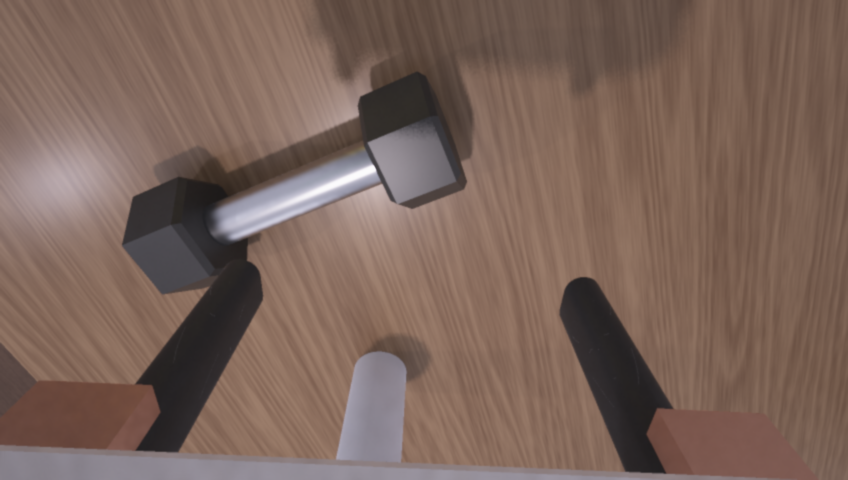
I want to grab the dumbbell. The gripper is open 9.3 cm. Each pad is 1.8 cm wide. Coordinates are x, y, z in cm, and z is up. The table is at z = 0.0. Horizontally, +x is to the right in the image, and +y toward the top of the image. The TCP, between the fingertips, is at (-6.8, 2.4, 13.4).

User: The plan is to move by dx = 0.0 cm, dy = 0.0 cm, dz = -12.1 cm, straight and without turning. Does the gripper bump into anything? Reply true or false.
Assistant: true

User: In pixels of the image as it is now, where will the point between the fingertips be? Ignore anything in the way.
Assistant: (419, 166)

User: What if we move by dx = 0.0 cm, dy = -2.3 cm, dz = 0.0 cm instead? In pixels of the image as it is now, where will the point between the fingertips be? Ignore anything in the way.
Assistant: (414, 346)

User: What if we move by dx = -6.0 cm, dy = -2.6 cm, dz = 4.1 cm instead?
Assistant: (176, 461)

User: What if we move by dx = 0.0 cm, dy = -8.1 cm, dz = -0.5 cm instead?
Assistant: (415, 450)

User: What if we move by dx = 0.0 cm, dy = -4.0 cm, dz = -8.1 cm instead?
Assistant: (418, 266)
